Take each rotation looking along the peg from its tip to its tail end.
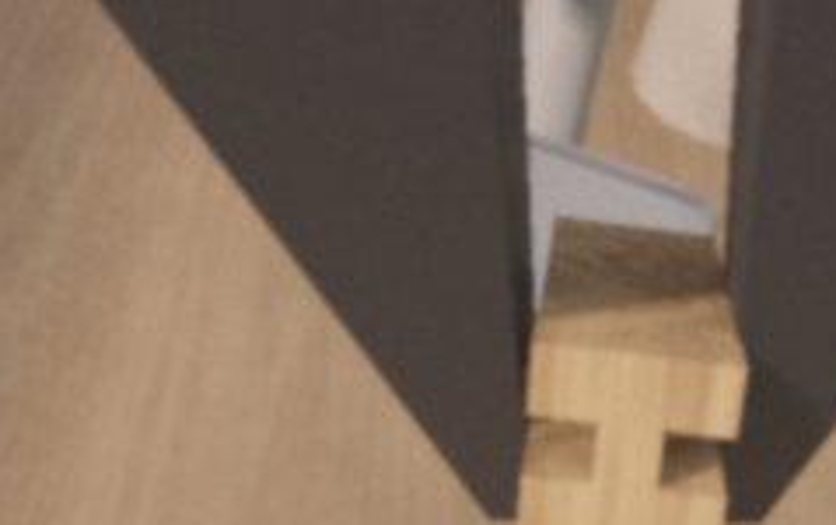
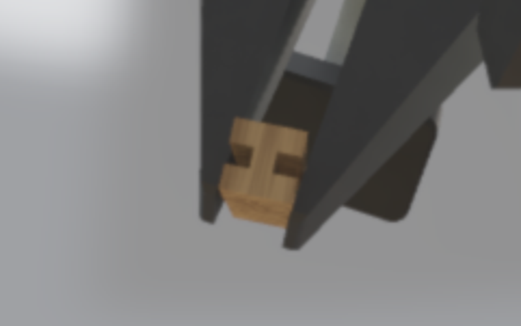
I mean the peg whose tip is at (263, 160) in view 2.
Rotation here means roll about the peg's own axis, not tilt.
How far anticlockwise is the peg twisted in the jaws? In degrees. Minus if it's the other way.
6

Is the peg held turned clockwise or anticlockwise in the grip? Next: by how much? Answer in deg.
6° anticlockwise
